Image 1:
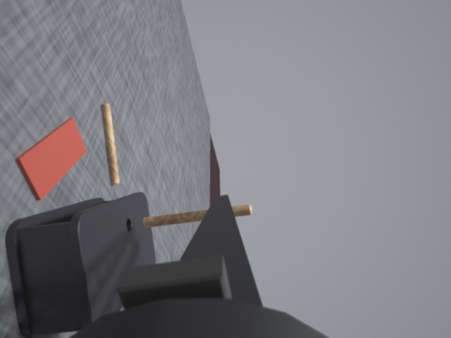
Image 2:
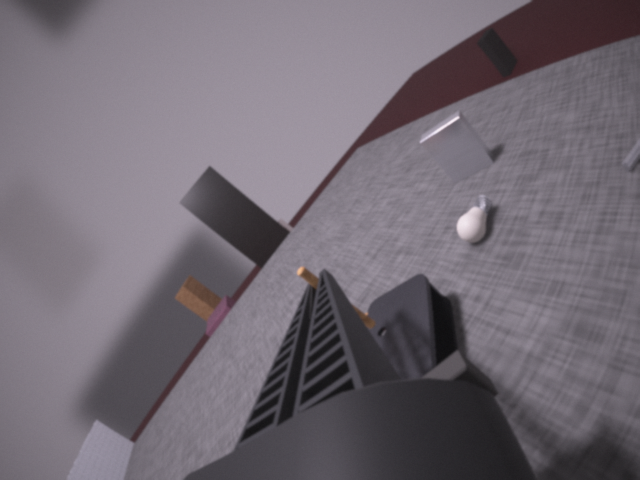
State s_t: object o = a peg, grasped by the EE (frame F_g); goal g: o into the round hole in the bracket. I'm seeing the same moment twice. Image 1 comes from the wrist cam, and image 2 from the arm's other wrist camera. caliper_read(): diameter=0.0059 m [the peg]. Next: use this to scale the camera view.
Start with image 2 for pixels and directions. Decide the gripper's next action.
It's lined up and straight, so guide it straight in.
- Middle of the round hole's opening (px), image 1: (129, 224)
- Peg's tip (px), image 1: (143, 222)
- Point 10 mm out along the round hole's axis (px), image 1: (145, 222)
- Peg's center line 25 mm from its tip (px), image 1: (185, 217)
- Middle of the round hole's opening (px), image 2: (381, 331)
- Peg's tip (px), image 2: (372, 325)
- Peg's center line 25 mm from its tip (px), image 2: (346, 305)
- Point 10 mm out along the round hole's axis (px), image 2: (371, 324)
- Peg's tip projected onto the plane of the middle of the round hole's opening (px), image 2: (381, 331)
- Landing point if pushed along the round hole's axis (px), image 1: (129, 224)
